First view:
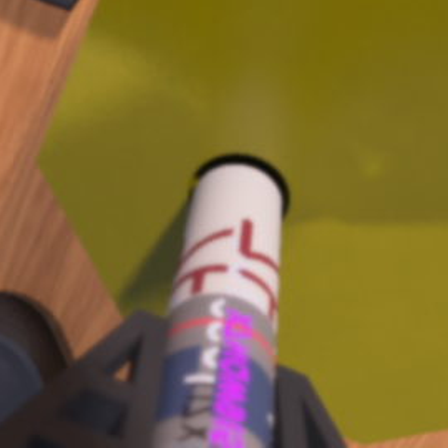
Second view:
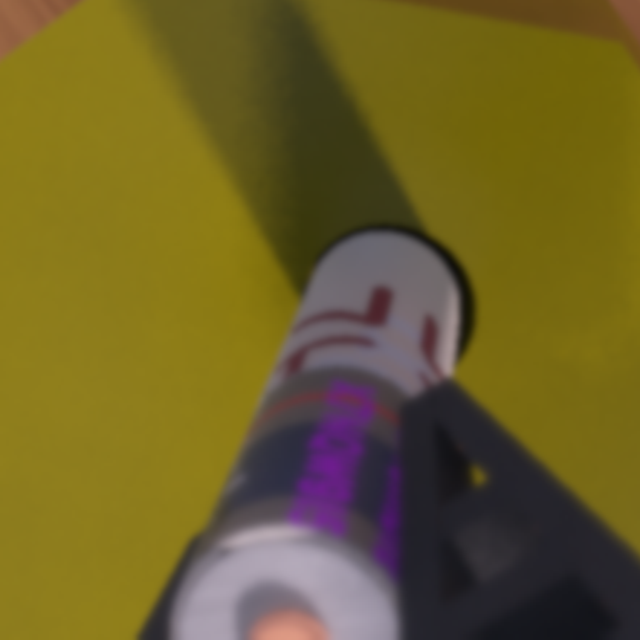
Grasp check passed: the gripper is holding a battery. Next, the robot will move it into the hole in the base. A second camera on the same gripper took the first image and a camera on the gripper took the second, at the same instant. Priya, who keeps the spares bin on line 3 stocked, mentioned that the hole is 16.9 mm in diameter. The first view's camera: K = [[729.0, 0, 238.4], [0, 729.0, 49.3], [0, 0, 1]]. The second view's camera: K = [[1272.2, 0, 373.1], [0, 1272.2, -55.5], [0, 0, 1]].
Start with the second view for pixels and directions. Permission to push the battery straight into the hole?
Yes. It's lined up and straight, so guide it straight in.
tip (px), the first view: (237, 201)
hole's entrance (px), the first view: (238, 197)
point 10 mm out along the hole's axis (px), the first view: (233, 236)
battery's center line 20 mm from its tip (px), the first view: (225, 287)
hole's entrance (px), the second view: (388, 308)
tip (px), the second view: (383, 303)
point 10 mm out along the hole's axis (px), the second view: (377, 353)
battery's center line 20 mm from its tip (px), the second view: (357, 401)
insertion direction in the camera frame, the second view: [0.11, -0.11, 0.99]
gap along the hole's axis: 0.2 mm
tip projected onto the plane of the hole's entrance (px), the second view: (383, 302)
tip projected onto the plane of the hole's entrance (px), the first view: (237, 200)
